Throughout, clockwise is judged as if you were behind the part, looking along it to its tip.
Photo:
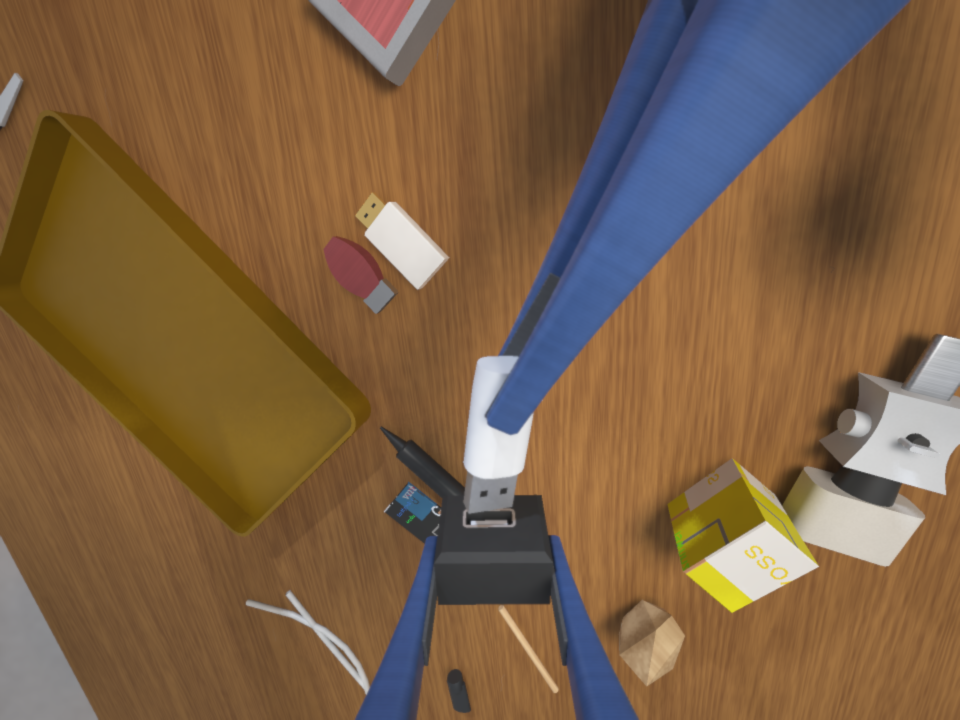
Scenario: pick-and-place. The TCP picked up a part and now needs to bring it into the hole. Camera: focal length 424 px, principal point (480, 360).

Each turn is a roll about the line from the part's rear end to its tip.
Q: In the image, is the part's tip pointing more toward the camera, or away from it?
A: Away
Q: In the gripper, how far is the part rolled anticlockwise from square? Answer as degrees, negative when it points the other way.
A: 20
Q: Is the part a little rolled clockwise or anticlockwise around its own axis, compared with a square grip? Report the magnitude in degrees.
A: 20° anticlockwise
